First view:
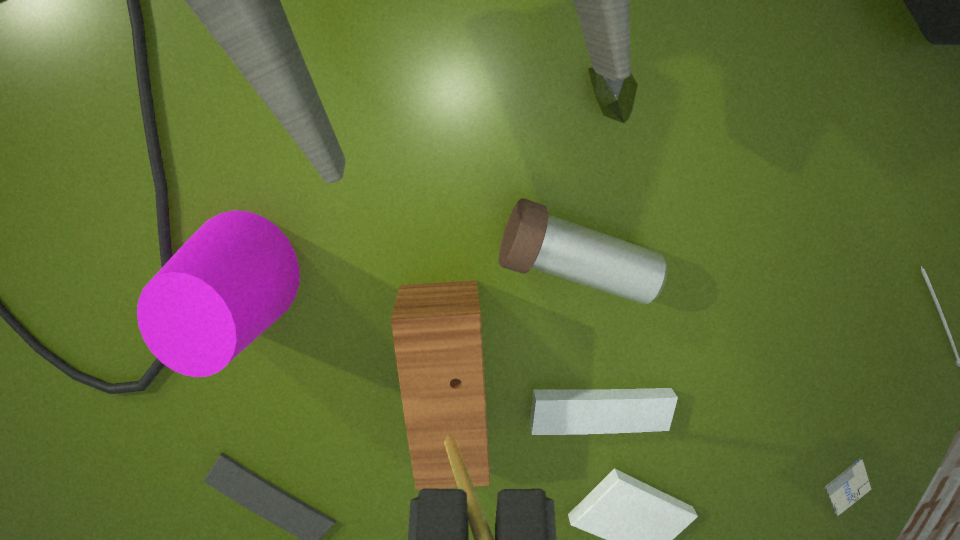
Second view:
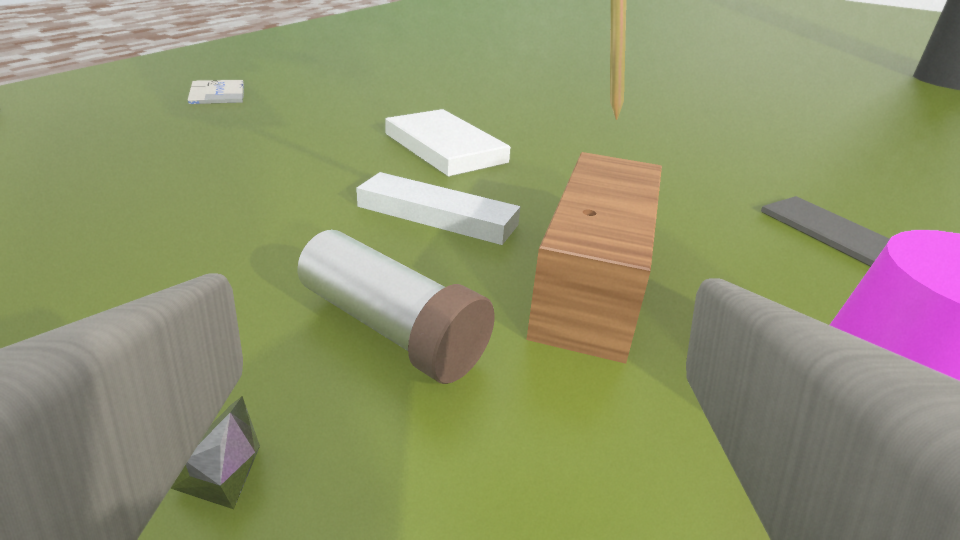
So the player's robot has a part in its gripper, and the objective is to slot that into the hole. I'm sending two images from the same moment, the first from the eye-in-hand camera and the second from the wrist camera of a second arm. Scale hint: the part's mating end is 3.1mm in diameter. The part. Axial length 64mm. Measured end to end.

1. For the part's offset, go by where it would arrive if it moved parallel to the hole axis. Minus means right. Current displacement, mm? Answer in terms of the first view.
2.2 mm

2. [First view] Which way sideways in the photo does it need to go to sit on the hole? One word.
right

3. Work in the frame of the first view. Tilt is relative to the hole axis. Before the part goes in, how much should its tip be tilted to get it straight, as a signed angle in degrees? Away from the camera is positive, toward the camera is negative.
-15°

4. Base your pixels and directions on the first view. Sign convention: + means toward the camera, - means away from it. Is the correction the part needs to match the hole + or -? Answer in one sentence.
The correction is +.

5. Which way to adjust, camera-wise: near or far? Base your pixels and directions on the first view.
Near.

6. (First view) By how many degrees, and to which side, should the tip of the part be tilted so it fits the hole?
7° to the right

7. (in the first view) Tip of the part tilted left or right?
Left

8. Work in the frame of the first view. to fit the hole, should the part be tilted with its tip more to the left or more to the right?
right
